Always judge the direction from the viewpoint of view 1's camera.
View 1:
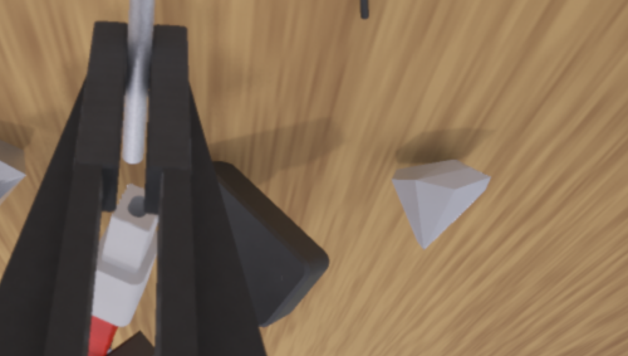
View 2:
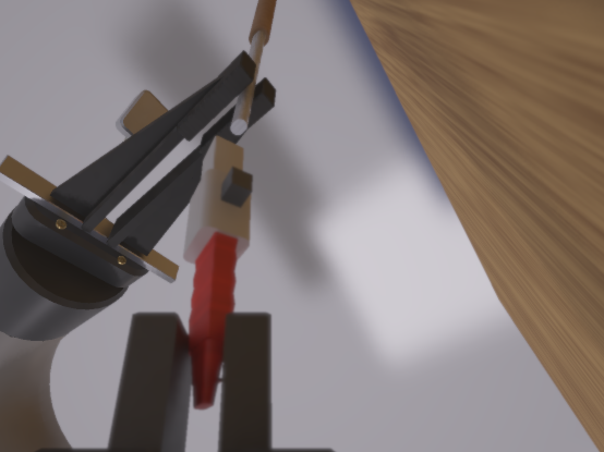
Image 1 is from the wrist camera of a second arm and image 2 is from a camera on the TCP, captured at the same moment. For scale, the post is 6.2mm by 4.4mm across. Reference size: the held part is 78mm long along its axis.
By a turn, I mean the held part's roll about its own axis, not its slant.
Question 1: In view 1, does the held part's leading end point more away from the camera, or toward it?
toward
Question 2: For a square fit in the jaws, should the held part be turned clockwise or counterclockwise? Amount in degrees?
clockwise, 29°
